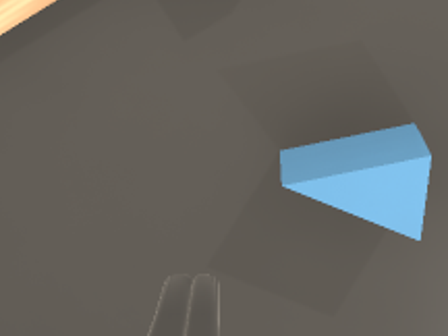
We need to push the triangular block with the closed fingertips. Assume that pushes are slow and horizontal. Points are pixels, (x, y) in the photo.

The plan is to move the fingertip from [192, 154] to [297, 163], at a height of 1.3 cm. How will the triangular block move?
It slides along with almost no turn.
